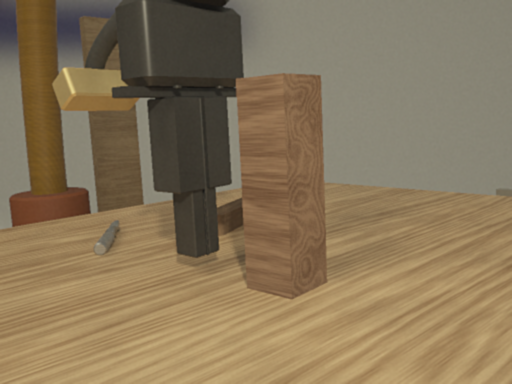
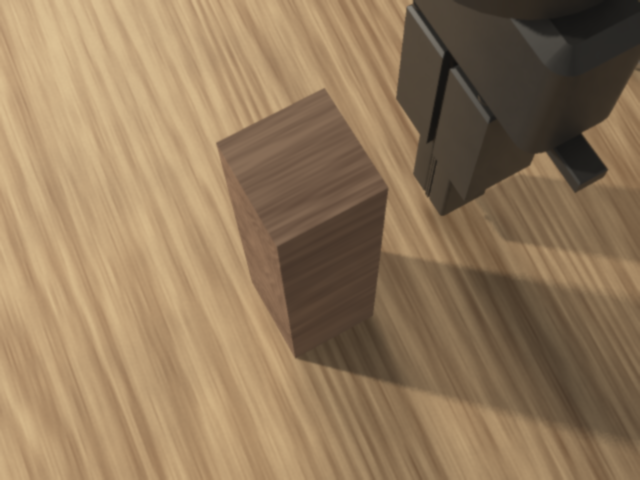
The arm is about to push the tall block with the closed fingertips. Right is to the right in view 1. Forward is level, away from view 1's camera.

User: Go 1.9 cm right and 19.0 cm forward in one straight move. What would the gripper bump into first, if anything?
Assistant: The hammer
